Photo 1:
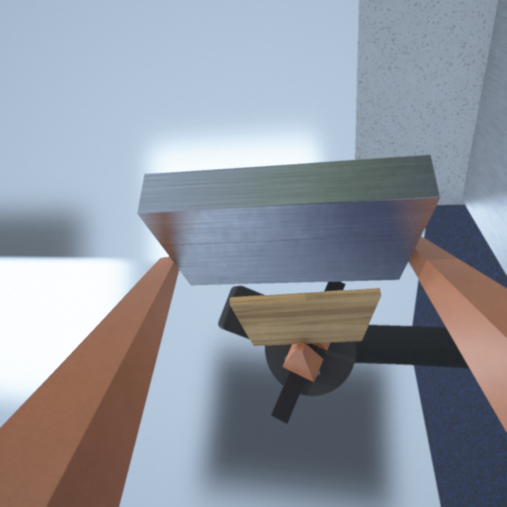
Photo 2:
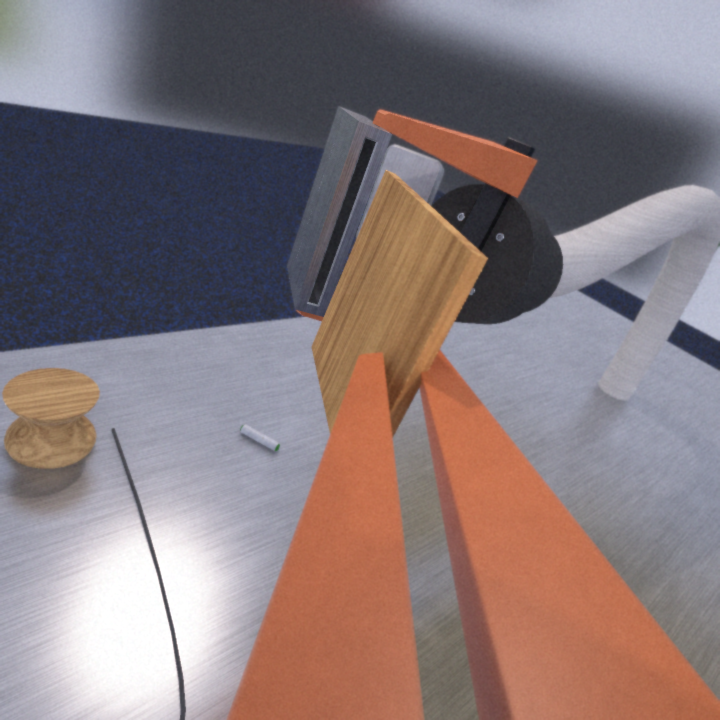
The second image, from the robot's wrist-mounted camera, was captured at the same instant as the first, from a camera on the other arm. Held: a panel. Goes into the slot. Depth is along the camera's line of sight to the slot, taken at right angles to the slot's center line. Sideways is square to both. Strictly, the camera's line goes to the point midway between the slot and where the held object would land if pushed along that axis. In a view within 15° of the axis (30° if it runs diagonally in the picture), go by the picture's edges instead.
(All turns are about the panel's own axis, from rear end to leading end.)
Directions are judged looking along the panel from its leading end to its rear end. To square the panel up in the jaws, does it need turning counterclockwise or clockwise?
clockwise
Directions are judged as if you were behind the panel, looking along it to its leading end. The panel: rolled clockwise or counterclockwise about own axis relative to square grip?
clockwise
